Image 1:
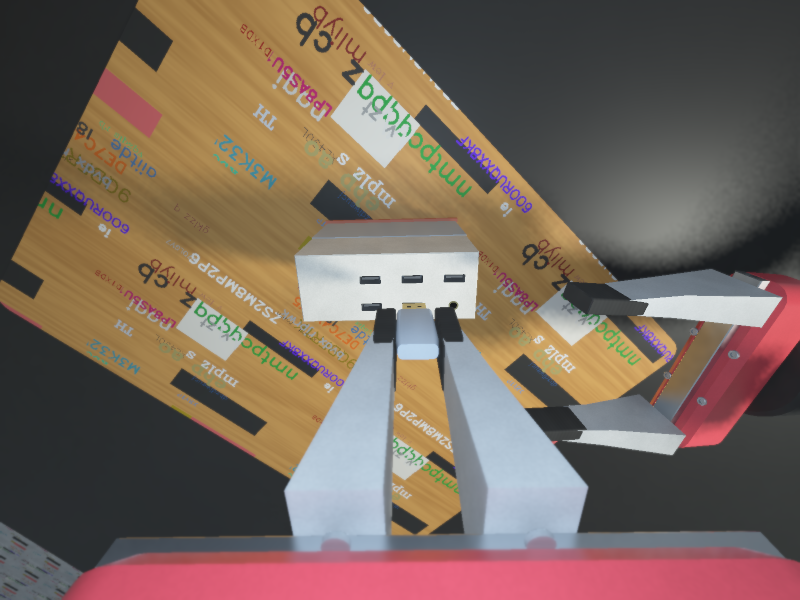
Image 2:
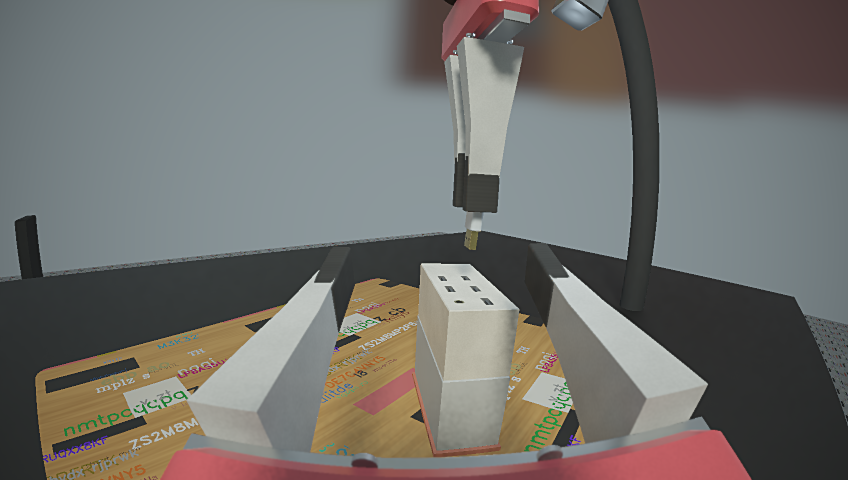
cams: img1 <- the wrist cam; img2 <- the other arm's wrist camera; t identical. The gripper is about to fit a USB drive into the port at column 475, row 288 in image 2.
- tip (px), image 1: (413, 307)
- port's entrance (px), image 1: (412, 279)
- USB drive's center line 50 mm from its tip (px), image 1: (417, 349)
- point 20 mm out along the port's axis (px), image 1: (413, 291)
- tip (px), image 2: (469, 247)
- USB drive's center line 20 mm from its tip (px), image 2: (474, 216)
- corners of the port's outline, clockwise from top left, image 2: (469, 285), (476, 285), (481, 291), (474, 291)
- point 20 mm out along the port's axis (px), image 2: (477, 259)
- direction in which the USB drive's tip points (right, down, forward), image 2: [-0.12, 0.98, 0.17]
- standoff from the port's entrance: 27.3 mm
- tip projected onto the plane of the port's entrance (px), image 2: (466, 288)
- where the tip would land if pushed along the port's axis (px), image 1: (412, 288)
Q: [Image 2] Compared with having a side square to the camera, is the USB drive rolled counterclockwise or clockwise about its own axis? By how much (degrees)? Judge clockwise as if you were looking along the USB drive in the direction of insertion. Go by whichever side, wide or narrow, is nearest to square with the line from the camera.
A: counterclockwise, 17.4°
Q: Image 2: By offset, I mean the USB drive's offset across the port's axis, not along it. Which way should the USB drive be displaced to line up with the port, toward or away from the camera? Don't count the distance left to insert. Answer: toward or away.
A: away
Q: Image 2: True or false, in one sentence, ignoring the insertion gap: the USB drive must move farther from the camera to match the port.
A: True, it must move farther from the camera.
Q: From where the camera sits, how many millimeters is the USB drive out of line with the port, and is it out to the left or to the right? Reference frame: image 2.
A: 5.7 mm, to the left
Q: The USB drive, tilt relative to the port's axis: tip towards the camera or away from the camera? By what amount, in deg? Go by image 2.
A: towards, 1.3°
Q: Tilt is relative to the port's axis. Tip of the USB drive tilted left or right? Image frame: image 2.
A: Left
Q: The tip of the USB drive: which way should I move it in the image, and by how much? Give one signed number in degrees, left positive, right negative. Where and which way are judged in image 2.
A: -4.0°
